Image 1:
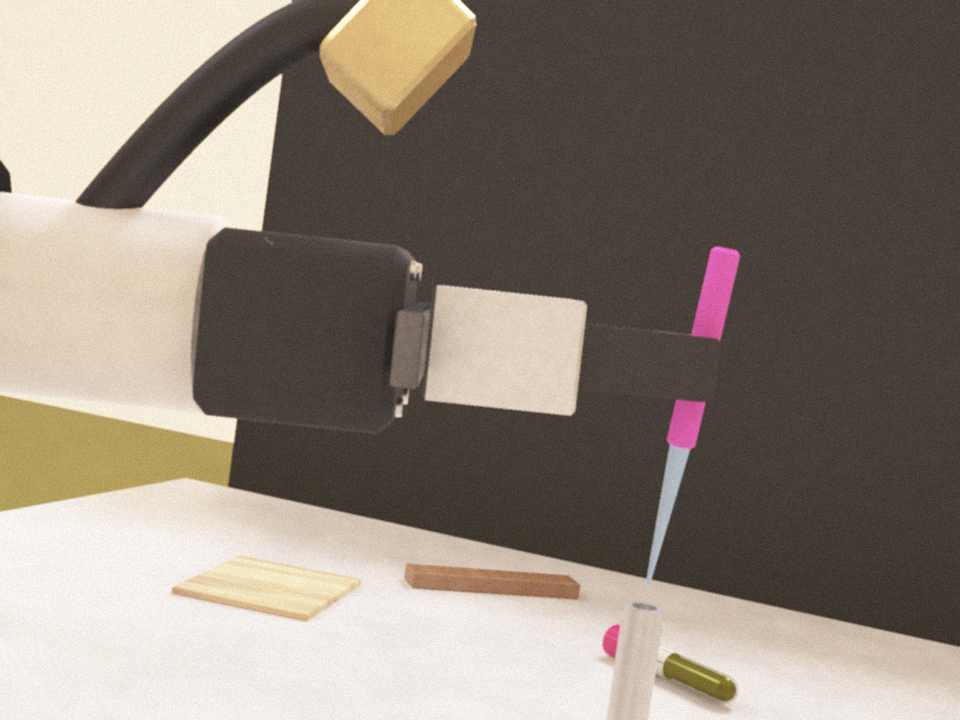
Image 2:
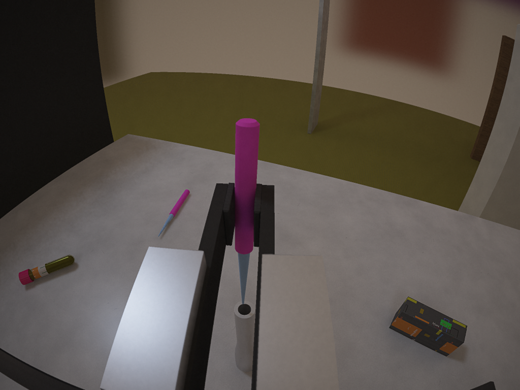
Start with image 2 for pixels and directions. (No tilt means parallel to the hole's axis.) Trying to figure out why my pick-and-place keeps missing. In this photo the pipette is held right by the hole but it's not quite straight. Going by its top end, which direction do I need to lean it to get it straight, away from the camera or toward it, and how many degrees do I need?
Toward the camera, 4°
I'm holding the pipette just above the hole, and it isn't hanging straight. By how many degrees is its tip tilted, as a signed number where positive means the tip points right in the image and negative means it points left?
-2°
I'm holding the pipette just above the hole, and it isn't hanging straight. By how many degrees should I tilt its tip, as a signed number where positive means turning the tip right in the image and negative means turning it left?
2°
